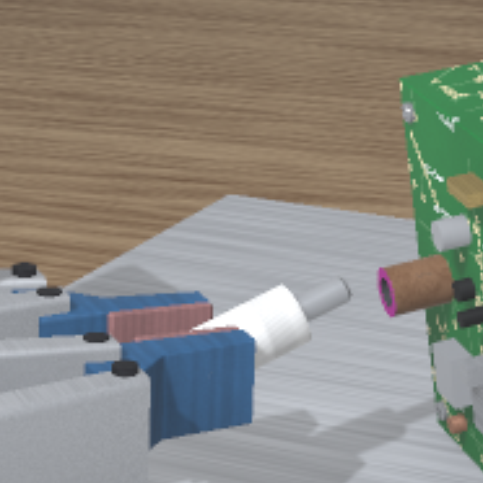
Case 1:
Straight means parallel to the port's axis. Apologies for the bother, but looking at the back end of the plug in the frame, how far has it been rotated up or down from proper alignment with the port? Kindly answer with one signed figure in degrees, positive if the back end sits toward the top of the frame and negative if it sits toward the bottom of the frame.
-13°

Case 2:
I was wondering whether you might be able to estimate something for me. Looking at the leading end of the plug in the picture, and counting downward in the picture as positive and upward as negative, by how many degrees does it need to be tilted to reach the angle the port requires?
+13°

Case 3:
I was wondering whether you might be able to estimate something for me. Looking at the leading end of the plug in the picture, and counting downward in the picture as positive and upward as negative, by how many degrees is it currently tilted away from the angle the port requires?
-13°

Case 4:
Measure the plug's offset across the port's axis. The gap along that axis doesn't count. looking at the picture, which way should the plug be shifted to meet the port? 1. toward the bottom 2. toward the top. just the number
1

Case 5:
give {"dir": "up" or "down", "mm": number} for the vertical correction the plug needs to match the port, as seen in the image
{"dir": "down", "mm": 3}
